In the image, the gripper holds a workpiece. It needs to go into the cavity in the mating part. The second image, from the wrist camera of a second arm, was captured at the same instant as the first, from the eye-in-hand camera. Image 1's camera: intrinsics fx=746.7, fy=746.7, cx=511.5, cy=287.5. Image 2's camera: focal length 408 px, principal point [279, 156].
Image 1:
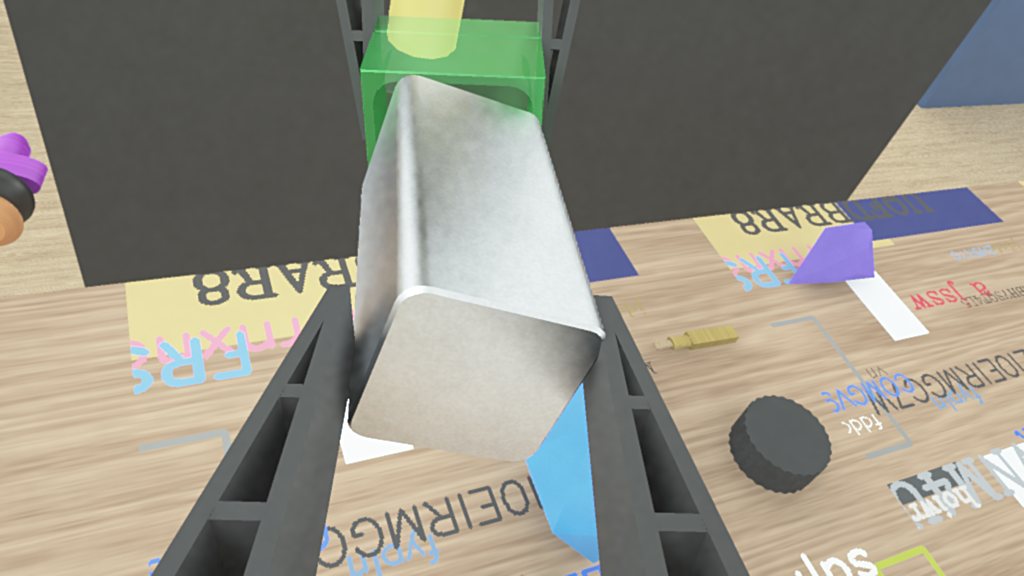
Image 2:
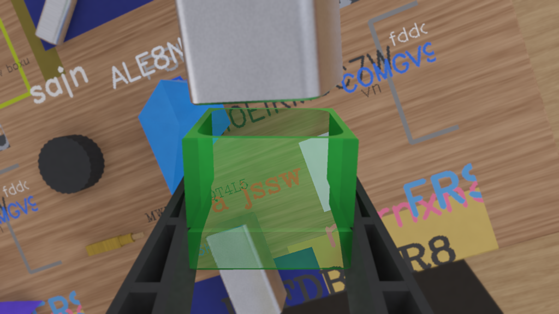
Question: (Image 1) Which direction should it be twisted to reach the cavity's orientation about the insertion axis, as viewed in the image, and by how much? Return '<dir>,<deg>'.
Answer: counterclockwise,20
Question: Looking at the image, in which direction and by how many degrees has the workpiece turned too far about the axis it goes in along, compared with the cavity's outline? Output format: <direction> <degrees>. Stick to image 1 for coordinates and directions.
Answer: clockwise 20
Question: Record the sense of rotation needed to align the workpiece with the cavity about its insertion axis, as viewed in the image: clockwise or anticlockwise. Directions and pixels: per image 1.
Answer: anticlockwise
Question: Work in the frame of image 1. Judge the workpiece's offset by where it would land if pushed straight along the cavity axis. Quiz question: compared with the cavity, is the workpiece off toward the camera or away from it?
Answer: Toward it
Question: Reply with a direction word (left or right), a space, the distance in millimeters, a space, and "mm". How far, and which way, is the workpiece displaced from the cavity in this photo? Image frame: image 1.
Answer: left 0.9 mm
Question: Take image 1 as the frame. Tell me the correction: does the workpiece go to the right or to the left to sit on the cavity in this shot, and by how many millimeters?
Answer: To the right, 0.9 millimeters
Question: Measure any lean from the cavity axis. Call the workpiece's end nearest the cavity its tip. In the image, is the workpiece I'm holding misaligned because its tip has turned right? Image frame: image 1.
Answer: No
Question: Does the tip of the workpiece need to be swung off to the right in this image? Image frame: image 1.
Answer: Yes.
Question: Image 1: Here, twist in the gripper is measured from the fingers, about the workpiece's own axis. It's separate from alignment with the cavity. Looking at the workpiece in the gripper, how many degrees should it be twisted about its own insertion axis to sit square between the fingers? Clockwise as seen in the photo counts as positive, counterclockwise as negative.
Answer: -19°
